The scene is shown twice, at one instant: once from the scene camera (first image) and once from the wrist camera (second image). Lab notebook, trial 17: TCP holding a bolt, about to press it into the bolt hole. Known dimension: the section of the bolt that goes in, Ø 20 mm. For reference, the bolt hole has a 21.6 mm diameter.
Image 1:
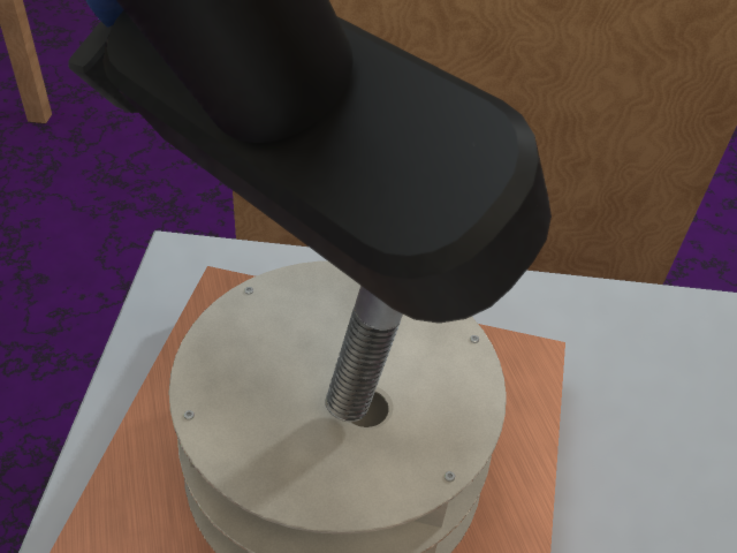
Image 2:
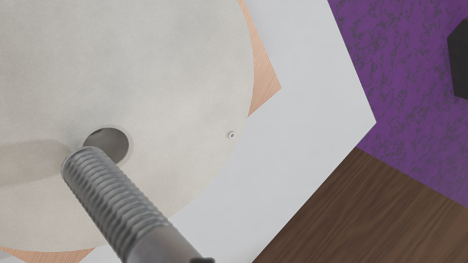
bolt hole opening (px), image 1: (365, 406)
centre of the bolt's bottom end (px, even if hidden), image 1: (346, 405)
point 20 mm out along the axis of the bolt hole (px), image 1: (368, 379)
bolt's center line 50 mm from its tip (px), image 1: (373, 326)
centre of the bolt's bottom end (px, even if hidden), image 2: (84, 165)
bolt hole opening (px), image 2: (106, 149)
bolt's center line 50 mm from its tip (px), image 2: (142, 236)
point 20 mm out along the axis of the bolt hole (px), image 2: (118, 170)
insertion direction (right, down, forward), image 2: [-0.53, -0.41, 0.74]
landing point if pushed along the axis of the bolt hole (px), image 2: (79, 153)
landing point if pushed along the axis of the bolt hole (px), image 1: (345, 419)
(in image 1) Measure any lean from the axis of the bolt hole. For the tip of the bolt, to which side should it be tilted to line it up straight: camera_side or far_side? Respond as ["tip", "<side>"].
["tip", "far_side"]
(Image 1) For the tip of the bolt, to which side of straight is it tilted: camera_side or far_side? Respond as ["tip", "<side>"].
["tip", "camera_side"]
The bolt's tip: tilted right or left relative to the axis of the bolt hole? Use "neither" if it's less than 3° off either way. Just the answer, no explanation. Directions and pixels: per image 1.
left
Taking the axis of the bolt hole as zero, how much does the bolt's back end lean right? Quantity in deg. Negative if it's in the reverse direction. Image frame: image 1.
+10
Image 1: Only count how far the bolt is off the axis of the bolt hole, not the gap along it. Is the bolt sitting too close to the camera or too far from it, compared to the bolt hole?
Too close
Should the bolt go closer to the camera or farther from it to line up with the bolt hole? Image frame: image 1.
Farther
